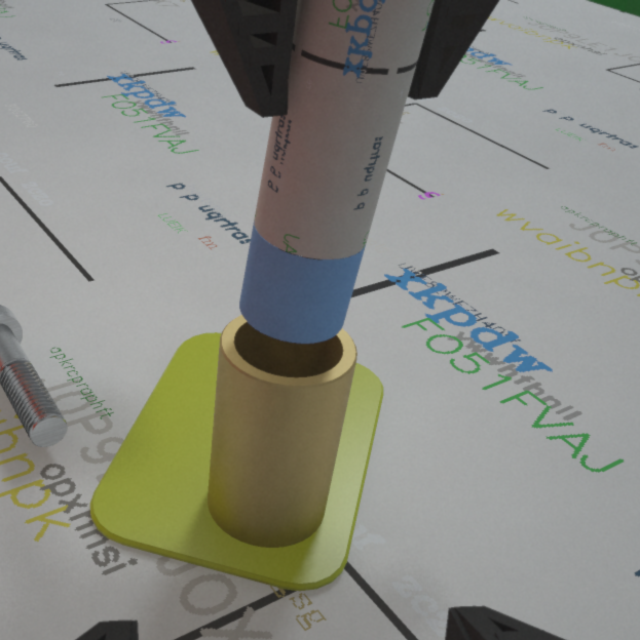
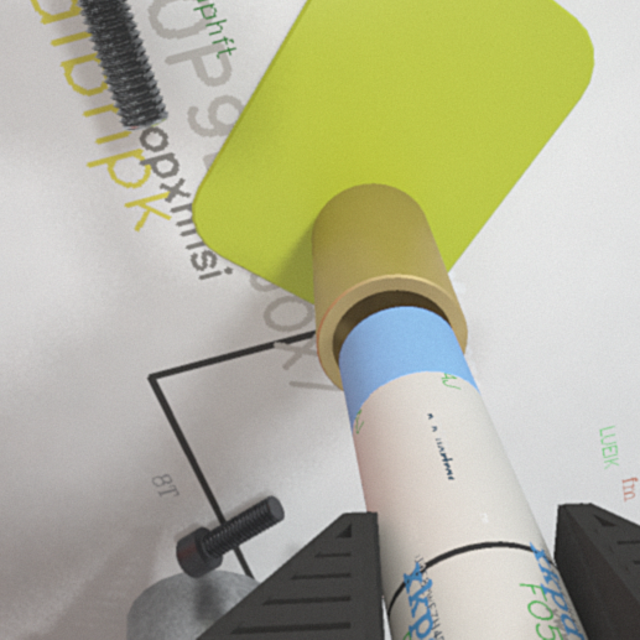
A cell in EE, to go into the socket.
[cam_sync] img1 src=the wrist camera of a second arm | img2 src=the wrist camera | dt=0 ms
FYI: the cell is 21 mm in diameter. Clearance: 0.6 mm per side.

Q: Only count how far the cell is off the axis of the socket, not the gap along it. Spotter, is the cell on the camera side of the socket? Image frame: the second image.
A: Yes
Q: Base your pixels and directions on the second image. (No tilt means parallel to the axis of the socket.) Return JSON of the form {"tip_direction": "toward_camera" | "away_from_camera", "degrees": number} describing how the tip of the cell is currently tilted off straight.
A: {"tip_direction": "toward_camera", "degrees": 3}
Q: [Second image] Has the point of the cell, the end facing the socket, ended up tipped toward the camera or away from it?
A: Toward the camera
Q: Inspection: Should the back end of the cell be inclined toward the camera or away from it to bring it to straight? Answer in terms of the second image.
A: The back end should be inclined 3° toward the camera.
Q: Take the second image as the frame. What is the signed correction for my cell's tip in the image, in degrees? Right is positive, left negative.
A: 3°
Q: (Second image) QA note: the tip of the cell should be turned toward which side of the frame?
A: Right
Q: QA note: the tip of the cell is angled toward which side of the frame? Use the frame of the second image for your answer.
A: Left
